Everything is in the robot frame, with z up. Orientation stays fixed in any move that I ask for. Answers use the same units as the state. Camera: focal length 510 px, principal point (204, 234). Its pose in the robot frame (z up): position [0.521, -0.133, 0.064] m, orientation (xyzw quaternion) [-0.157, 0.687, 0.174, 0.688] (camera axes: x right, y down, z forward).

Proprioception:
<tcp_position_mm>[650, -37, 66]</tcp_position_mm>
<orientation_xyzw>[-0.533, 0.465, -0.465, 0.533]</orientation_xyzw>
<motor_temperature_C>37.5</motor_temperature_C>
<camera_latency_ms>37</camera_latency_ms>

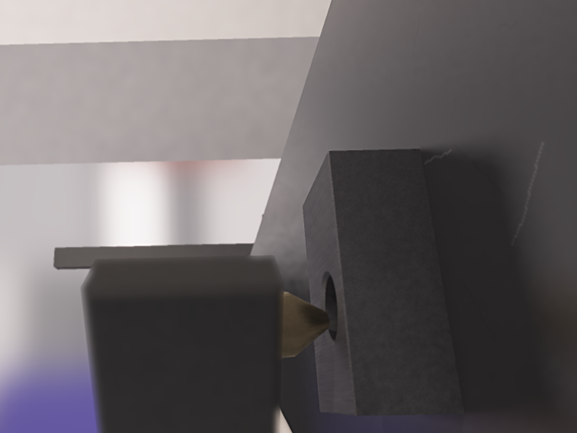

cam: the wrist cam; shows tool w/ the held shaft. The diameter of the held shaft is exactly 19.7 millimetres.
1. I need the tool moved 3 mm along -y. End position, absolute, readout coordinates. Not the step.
[650, -40, 66]
